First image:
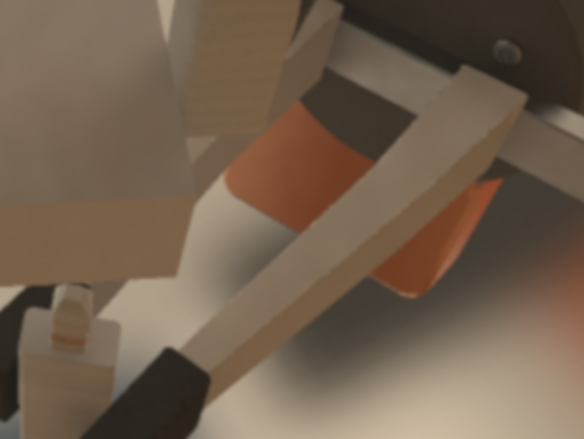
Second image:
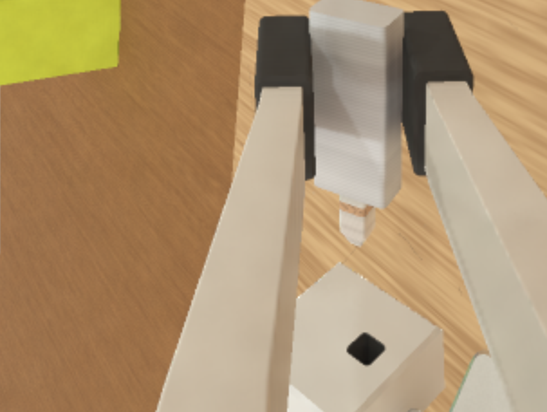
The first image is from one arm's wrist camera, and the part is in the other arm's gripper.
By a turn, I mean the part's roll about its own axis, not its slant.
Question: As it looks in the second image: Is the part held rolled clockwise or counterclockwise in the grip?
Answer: clockwise
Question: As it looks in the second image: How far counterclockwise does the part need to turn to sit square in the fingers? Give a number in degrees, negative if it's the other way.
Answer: 32
